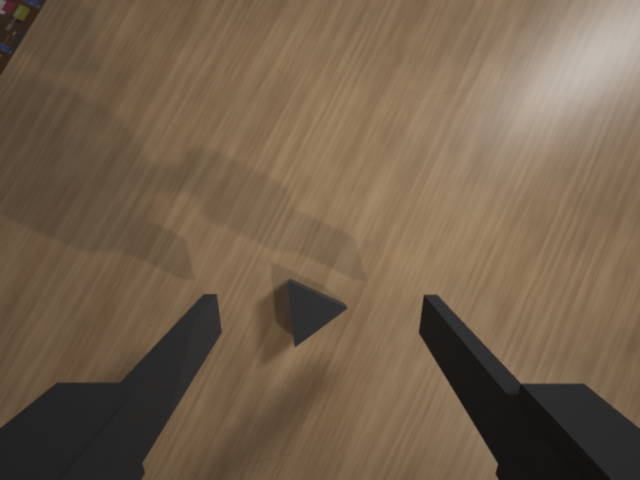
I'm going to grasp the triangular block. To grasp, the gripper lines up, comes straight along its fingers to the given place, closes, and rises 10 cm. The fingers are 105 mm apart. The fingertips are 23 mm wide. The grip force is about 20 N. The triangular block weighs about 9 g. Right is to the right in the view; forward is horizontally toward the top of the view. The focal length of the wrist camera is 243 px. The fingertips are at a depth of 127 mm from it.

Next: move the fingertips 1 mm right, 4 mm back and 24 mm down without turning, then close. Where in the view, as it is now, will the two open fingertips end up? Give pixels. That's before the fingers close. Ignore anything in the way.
[237, 310] and [406, 310]

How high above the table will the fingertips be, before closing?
10 mm

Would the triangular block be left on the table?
No
